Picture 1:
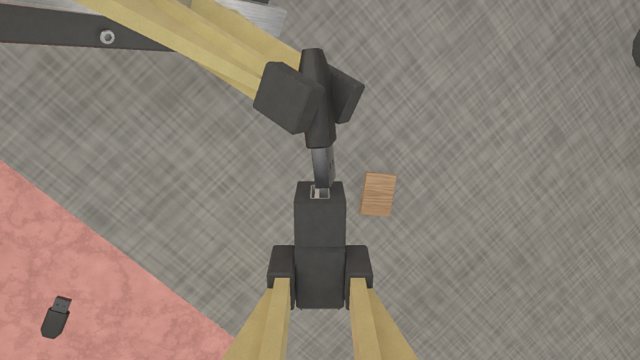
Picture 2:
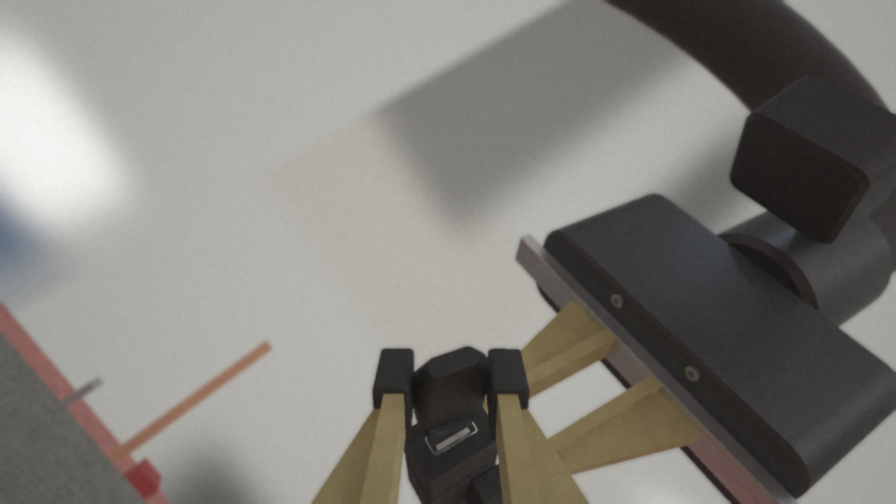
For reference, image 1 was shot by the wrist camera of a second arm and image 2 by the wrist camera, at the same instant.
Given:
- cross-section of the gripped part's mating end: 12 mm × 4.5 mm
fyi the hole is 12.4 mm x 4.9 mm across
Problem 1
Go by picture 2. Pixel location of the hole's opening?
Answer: (451, 434)
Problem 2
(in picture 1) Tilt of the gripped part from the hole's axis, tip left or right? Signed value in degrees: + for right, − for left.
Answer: 6
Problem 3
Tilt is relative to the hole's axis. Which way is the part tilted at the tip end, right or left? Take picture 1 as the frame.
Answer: Right
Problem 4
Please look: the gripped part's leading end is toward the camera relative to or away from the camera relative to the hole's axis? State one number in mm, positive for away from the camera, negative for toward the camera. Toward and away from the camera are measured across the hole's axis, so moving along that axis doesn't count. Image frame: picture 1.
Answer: 0.1
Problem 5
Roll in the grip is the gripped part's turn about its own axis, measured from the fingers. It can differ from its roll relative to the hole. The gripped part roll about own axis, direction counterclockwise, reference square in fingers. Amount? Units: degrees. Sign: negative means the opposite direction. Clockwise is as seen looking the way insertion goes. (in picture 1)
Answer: 21
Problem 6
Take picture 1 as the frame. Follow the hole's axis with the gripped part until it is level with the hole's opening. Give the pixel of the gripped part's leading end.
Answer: (326, 191)
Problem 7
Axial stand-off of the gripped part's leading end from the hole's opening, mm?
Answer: 2.7 mm
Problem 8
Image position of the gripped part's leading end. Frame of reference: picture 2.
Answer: (447, 424)
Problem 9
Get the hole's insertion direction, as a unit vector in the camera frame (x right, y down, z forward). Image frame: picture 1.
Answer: [0.00, 0.96, 0.28]
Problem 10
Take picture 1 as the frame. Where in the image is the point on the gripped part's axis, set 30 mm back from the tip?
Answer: (315, 81)
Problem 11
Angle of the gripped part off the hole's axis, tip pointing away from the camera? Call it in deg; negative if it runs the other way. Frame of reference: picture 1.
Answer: -2
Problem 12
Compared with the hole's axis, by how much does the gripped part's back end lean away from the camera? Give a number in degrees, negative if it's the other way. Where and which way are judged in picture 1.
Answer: 2
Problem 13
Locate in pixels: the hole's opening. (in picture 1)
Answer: (319, 191)
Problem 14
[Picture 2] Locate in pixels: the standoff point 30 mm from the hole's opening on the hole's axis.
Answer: (452, 377)
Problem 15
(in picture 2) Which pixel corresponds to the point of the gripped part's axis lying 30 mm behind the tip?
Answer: (451, 378)
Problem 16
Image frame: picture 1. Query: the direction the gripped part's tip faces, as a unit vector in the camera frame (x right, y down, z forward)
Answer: [0.10, 0.96, 0.25]
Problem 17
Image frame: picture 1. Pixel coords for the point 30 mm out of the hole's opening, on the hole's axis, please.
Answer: (319, 90)
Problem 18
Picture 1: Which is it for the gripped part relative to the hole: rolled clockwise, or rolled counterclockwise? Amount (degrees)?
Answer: clockwise, 10°
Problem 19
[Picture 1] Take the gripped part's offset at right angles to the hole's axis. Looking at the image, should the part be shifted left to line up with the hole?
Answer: Yes
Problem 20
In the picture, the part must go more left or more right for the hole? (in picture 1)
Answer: More left
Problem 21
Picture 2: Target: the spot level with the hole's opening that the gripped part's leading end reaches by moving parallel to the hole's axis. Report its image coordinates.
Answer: (447, 428)
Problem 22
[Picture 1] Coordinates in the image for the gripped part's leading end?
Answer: (326, 182)
